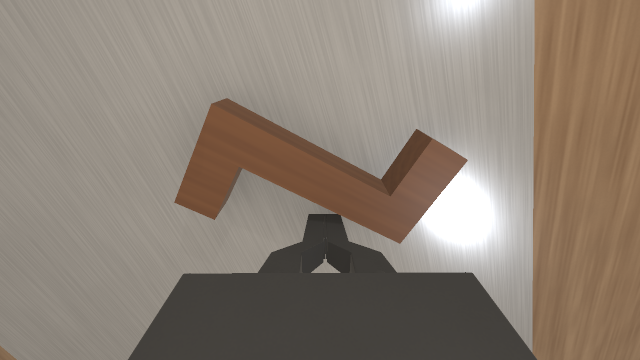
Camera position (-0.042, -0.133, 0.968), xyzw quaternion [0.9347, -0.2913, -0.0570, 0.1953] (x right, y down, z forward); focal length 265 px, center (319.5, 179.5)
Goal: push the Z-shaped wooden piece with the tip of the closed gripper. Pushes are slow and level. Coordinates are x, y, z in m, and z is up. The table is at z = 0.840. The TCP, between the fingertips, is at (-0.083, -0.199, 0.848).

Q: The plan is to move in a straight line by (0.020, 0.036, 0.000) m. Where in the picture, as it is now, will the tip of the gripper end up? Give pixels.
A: (316, 148)

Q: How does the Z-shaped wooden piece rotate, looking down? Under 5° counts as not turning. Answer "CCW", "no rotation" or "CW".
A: CCW

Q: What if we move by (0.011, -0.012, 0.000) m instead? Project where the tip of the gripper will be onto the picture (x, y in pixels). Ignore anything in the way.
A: (353, 229)
